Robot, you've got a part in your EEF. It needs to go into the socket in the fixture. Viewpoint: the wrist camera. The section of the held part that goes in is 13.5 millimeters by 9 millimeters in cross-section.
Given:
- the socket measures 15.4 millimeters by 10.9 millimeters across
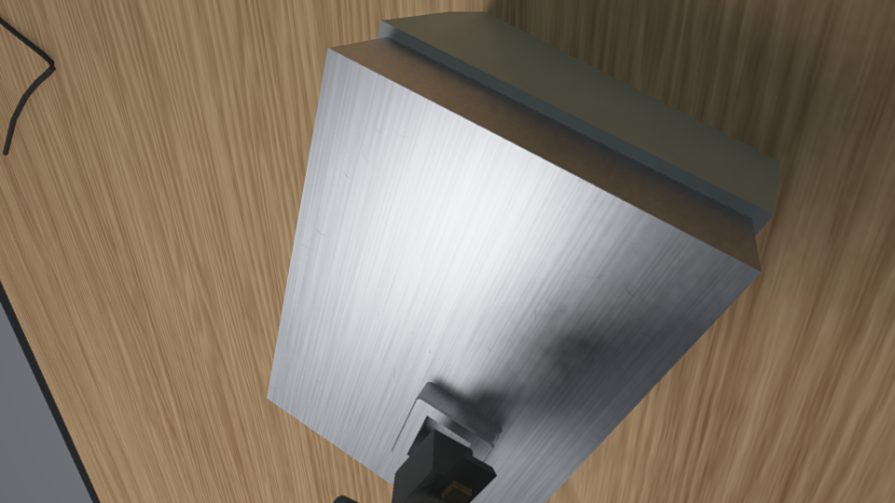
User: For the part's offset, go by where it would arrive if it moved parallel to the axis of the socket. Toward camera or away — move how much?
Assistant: 4.1 mm away from the camera.

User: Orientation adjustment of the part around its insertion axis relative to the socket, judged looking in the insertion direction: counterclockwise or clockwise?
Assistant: counterclockwise

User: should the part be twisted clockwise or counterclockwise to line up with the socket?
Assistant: counterclockwise

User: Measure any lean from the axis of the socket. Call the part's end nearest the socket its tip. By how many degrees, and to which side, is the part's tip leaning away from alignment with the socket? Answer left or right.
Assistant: 21 degrees, left

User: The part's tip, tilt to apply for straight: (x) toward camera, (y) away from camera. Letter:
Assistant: x

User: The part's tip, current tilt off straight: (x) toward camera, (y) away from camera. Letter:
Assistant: y
